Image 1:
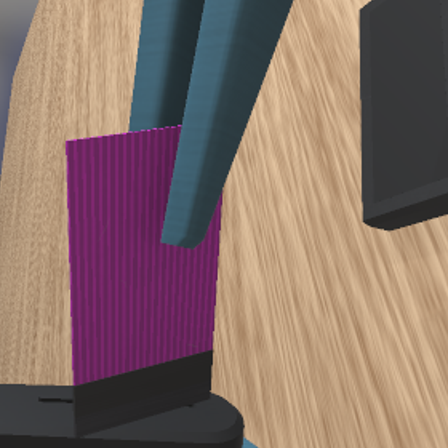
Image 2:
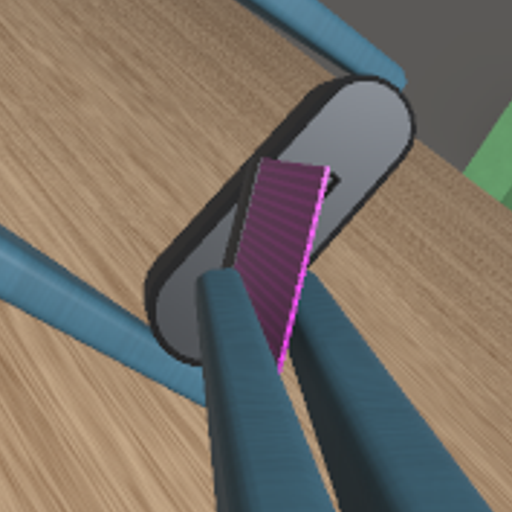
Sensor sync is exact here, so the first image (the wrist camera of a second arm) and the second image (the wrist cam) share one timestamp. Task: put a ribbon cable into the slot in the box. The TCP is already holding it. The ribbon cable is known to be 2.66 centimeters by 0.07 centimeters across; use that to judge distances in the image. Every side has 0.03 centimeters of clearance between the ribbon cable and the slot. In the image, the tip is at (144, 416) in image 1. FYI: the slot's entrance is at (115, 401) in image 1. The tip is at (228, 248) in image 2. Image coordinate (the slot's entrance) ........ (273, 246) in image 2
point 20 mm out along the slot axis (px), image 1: (114, 301)
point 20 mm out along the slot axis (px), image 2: (301, 264)
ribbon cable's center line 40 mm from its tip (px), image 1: (148, 190)
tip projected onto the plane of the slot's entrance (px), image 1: (144, 417)
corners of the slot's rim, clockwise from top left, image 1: (40, 396), (193, 401), (194, 405), (40, 400)
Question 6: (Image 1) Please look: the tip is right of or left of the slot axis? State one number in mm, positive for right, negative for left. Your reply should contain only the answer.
5.0
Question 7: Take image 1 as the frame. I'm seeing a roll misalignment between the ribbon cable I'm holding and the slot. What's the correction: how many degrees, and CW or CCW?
27° CW
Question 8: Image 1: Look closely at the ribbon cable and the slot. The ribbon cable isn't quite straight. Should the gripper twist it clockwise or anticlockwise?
clockwise
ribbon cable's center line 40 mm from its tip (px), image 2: (278, 291)
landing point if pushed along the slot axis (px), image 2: (228, 248)
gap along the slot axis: 0.1 mm
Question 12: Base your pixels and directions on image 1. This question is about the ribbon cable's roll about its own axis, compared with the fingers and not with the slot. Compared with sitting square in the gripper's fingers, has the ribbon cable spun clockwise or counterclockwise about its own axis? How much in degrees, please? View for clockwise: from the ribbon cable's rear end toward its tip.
clockwise, 18 deg
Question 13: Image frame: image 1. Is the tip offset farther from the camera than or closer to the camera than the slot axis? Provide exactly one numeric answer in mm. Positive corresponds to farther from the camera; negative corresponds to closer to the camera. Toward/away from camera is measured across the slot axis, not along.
-4.0
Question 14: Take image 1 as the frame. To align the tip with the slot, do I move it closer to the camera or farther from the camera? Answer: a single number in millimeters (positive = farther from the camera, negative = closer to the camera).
4.0
